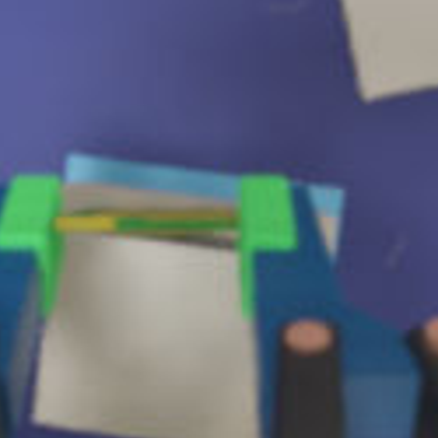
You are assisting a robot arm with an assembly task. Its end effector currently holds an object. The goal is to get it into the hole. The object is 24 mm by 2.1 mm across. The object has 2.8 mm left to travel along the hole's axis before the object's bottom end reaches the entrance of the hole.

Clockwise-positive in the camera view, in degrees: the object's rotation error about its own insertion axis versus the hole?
-7°

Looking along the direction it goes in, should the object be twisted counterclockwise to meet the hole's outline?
No.

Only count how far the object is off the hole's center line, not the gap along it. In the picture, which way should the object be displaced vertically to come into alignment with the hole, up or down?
Down

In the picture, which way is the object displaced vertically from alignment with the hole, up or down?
Up

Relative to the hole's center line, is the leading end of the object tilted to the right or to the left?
Right
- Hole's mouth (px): (168, 235)
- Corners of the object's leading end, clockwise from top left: (91, 207), (240, 208), (240, 221), (91, 220)
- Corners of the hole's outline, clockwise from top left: (95, 218), (243, 237), (241, 253), (93, 233)
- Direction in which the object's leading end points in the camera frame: [0.05, 0.13, 0.99]
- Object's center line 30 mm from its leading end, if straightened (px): (153, 224)
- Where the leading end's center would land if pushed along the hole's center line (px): (166, 214)
